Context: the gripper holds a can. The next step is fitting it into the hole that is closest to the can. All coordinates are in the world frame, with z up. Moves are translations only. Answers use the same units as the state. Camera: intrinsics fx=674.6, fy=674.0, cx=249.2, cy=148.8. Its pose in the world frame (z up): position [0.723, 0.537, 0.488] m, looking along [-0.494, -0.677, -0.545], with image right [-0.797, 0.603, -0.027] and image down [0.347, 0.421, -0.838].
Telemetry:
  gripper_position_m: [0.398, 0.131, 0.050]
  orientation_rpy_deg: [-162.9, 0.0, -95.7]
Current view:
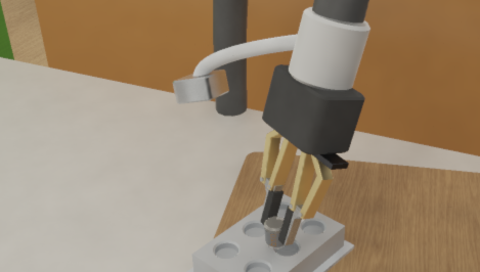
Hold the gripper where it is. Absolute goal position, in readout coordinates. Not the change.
[0.398, 0.131, 0.050]
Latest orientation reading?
[-162.9, 0.0, -95.7]
